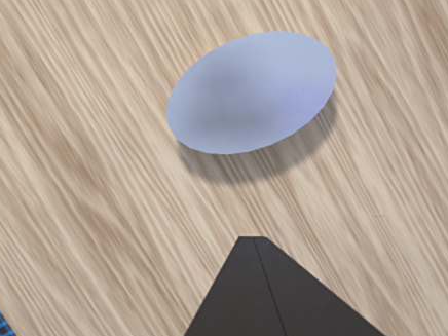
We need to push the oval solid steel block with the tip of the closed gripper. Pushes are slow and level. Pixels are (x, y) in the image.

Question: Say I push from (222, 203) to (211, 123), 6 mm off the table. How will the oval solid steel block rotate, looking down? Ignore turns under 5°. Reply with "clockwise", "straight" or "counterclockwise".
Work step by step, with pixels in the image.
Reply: In the image, it goes mostly up.
The center of mass is at (249, 93).
The push's line passes left of the center of mass.
Pushing up, left of the center of mass, turns it clockwise.
Answer: clockwise
